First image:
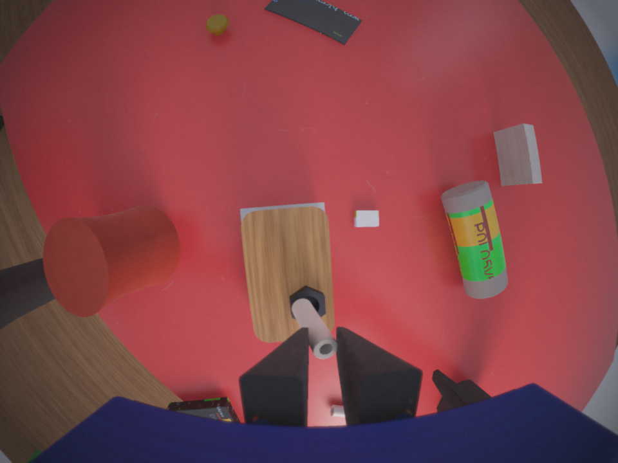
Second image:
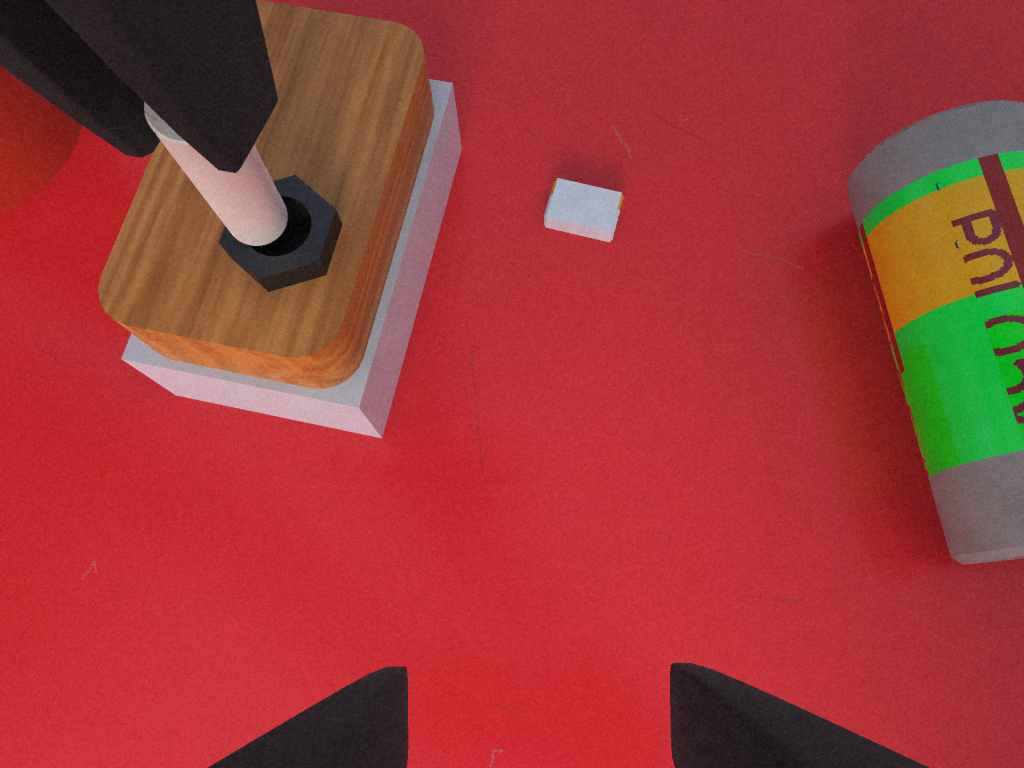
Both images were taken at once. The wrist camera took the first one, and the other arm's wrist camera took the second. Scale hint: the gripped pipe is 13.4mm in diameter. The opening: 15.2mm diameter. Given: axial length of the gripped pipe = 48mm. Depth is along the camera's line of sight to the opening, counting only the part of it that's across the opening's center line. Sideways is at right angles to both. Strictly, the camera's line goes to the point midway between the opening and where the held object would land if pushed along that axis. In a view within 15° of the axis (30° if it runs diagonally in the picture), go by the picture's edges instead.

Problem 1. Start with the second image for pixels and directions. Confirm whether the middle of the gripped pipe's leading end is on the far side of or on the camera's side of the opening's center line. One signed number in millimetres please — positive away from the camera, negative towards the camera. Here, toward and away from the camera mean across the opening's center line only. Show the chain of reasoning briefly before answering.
The second image: tip at (257, 217), opening at (277, 225)
The first image: tip at (301, 307), opening at (308, 306)
Let g be the gap along the axis, d the offset away from the second image's camera, and s the offset to the right in the second image
s ≈ -2.8 mm
In the second image it looks 3.7 mm out along the axis: 0.56 g + 0.83 d + 0.01 s = 3.7
In the first image it looks -0.9 mm out along the axis: 0.38 g - 0.79 d - 0.49 s = -0.9
Solving: g = 1.4 mm, d = 3.5 mm
Answer: 3.5
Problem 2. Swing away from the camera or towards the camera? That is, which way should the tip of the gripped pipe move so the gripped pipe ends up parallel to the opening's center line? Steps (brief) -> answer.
Tip at (257, 217)
20 mm back along its center line: (233, 178)
If it were straight, that would be at (222, 165)
The difference has a component of 15.8 px towards the camera
At about 4.28 px/mm, that's 15.8 / 4.28 = 3.7 mm
Its back end leans asin(3.7 / 20) = 11° that way, so its tip points away from the camera
Answer: towards
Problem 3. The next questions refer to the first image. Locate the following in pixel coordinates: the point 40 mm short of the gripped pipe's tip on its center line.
(320, 340)
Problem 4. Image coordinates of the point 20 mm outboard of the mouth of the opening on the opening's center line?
(312, 318)
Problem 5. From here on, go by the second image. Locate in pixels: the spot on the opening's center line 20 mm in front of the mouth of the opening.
(246, 175)
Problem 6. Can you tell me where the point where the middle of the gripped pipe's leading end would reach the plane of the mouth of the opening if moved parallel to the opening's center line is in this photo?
(259, 220)
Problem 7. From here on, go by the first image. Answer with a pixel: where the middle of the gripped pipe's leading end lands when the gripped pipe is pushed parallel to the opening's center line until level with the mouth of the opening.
(301, 306)
